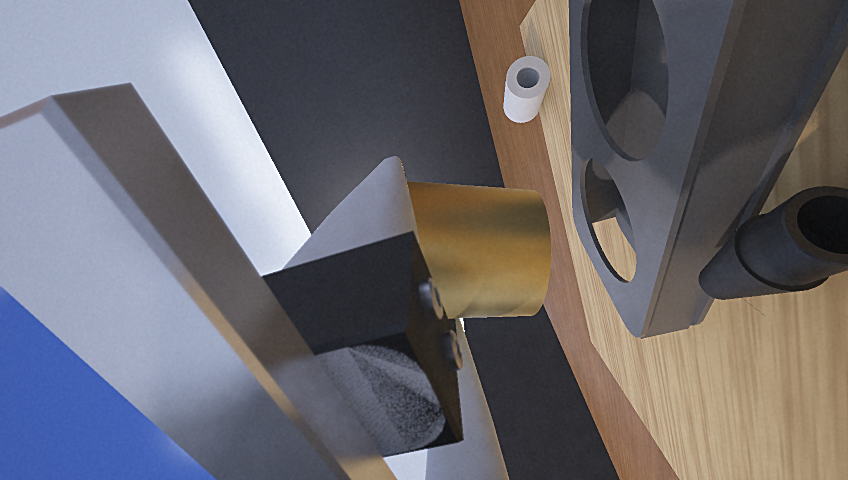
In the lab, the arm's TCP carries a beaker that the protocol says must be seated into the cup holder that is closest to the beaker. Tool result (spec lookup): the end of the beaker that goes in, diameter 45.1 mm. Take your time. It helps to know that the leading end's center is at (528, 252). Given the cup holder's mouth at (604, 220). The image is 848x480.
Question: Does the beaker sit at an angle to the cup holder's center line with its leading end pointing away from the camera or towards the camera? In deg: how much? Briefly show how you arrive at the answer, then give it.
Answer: If it were straight, the beaker would be seen about 85° from end-on
It's seen about 73° from end-on
Its back end leans 85 - 73 = 12° towards the camera, so its leading end points away from the camera
=> away, 12°
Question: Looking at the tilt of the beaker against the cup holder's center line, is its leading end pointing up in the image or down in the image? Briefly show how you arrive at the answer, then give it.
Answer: Leading end at (528, 252)
30 mm back along its center line: (446, 250)
If it were straight, that would be at (449, 273)
The difference has a component of 22.6 px up in the image
At about 2.71 px/mm, that's 22.6 / 2.71 = 8.3 mm
Its back end leans asin(8.3 / 30) = 16° that way, so its leading end points down in the image
=> down
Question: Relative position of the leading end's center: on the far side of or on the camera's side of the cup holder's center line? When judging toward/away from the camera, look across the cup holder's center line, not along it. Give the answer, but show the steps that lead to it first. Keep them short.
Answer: Leading end at (528, 252), cup holder at (604, 220)
Gap along the axis ≈ 31.6 mm
Pushed straight in, it lands at (618, 228)
Its miss has a component of 11.4 px towards the camera
Scale that way ≈ 0.91 px/mm
Offset = 11.4 / 0.91 = 12.5 mm
=> camera's side
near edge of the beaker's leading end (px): (551, 251)
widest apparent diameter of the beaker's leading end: 125 px
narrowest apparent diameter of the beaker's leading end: 38 px
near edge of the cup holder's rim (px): (627, 213)
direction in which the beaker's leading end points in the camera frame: [1.00, 0.02, 0.01]
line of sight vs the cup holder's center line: 73°
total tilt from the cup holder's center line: 20°
